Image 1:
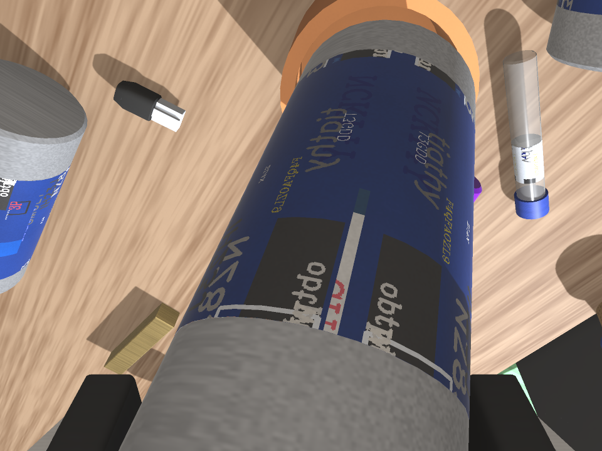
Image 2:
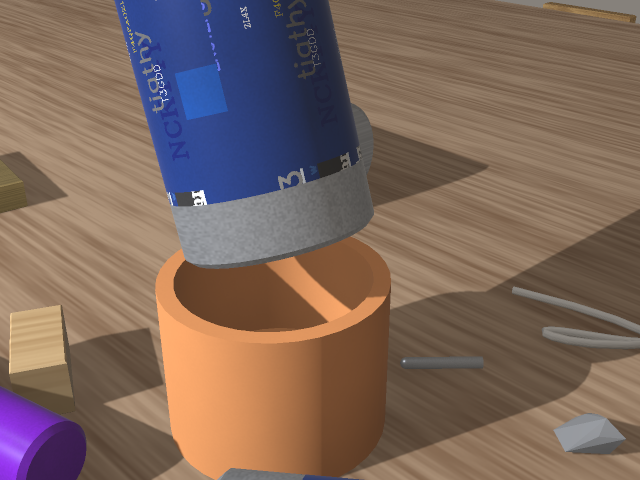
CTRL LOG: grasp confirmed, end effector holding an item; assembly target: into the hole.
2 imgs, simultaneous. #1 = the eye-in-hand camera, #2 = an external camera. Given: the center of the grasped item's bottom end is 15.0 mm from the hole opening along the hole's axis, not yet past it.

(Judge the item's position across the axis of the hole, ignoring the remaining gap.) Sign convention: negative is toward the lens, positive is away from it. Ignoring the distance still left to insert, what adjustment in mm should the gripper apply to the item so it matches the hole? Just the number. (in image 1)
2.6
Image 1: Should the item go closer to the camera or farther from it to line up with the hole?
Farther
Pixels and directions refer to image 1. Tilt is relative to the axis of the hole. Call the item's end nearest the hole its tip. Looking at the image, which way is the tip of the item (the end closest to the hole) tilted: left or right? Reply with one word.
right
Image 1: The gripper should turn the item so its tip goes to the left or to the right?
So the tip goes to the left.
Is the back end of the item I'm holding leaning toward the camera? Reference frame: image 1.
No.
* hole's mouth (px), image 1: [377, 98]
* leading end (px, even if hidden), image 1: [383, 103]
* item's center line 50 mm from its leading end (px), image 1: [359, 199]
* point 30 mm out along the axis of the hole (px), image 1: [384, 126]
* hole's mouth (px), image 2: [273, 275]
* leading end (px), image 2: [280, 238]
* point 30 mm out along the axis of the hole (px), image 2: [271, 195]
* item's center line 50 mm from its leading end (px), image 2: [244, 87]
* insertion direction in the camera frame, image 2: [0.00, 0.89, 0.46]
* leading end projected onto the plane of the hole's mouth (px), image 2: [281, 278]
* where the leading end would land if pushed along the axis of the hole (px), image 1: [380, 90]
